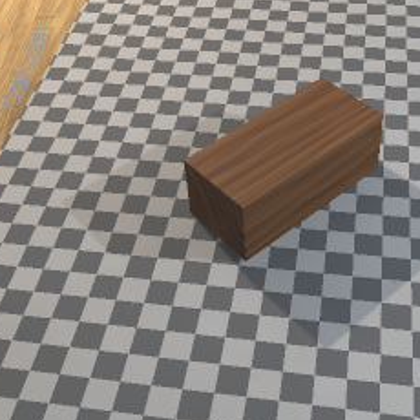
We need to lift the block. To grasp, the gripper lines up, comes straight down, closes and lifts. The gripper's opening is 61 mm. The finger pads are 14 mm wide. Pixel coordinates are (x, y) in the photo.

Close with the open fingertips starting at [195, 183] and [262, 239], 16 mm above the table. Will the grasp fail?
No
